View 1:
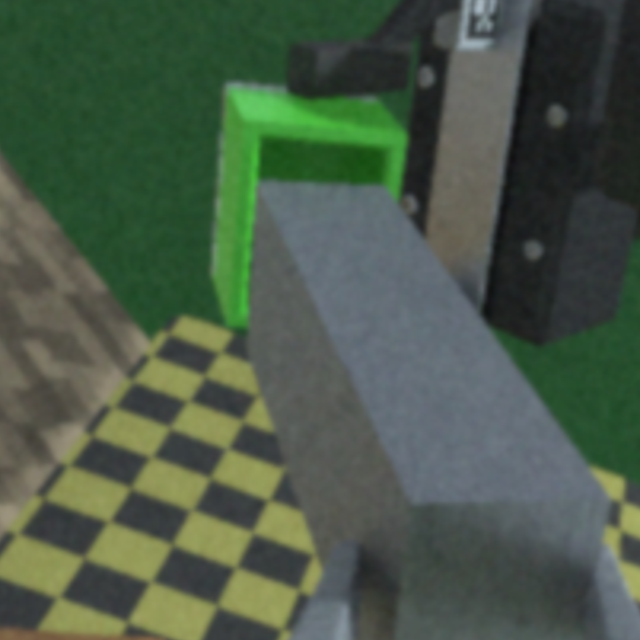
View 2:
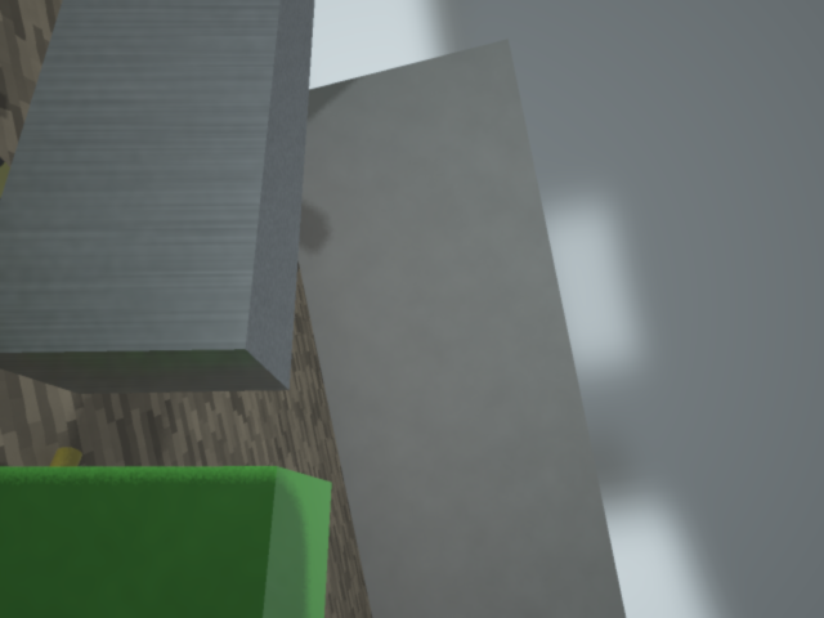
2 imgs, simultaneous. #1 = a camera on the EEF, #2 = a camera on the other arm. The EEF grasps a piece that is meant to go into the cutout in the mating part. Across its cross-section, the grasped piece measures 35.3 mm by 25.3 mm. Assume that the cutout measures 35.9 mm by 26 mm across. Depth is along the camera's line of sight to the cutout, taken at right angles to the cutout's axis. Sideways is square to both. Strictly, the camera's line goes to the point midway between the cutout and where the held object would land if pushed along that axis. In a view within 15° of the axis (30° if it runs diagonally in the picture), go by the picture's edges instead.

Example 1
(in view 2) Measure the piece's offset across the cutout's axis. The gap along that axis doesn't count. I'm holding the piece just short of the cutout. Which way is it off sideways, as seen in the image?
Left.
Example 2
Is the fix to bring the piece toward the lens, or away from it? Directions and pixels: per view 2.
Toward the lens, 3.6 mm.
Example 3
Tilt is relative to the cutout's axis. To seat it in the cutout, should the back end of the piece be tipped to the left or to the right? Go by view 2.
right
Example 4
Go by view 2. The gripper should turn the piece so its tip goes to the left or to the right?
So the tip goes to the left.
